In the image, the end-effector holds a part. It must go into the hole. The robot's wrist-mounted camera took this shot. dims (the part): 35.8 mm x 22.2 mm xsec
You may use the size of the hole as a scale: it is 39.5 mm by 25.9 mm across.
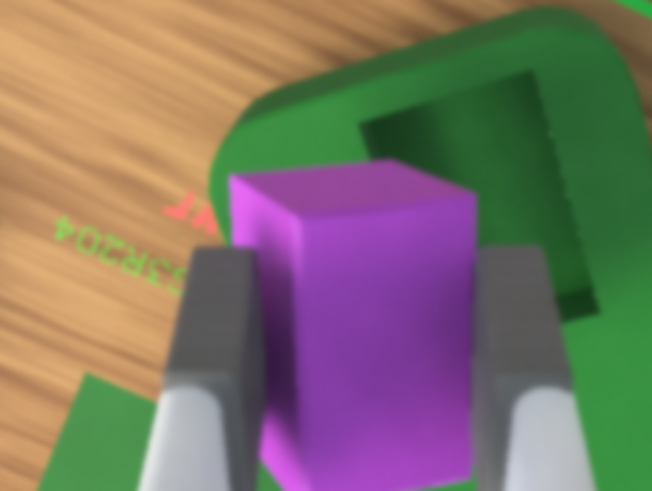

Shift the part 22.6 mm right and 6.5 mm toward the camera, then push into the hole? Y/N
No. Tilt the part's back end 26 degrees left and 11 degrees away from the camera, pivoting on its leading end. Roll it 19 degrees counterclockwise, as seen from its back end. Then make that move, and push it straight in.
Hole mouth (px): (482, 221)
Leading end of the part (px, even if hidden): (314, 296)
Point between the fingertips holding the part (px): (366, 324)
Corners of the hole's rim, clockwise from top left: (356, 123), (533, 68), (601, 314), (437, 355)
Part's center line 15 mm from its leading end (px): (355, 329)
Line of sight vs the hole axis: 21 degrees
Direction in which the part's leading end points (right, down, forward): [-0.37, -0.25, 0.90]
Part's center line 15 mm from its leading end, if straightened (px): (300, 348)
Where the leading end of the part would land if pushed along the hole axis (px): (327, 246)
